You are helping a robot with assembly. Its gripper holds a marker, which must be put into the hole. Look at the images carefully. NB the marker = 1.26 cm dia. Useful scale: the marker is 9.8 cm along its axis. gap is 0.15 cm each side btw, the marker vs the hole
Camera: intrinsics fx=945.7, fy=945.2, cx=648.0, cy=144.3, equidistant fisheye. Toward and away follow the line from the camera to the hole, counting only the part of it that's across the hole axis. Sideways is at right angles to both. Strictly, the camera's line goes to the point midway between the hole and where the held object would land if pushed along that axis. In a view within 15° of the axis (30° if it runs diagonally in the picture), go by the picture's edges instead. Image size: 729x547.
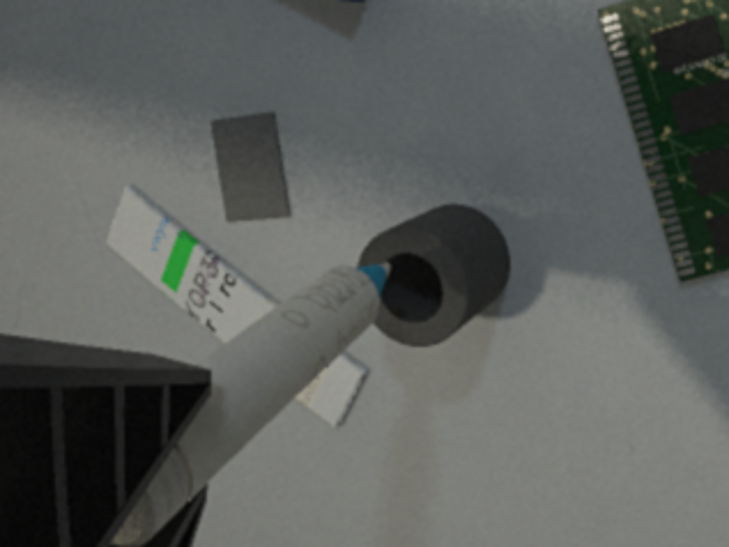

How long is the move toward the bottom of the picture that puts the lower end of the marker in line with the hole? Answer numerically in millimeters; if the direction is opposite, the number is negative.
6.3

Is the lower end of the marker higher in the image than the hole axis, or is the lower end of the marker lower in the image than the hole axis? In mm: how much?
6.3 mm higher

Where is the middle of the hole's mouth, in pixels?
[409, 288]

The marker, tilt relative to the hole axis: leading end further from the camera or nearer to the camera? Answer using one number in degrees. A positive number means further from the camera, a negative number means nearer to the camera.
5

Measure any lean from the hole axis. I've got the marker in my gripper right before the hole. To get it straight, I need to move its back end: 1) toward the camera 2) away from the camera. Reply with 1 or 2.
2

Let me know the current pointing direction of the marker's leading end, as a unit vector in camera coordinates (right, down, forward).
[0.07, -0.15, 0.99]

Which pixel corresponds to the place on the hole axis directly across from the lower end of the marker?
[388, 301]

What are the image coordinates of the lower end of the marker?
[387, 266]

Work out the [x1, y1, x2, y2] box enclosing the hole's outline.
[377, 252, 443, 323]

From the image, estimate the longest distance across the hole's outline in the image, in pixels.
73

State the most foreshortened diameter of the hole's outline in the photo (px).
62

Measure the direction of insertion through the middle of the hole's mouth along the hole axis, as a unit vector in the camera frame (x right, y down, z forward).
[0.19, -0.12, 0.97]

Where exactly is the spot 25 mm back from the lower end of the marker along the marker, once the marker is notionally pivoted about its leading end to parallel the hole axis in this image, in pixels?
[325, 299]

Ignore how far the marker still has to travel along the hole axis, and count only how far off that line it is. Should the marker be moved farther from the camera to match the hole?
Yes

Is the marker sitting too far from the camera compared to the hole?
No

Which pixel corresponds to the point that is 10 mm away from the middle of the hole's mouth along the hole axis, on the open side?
[389, 301]

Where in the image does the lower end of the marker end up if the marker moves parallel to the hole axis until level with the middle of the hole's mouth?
[408, 254]

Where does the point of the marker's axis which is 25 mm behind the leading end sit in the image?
[340, 304]

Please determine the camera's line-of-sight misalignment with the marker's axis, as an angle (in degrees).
26

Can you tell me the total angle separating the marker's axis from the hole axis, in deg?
7
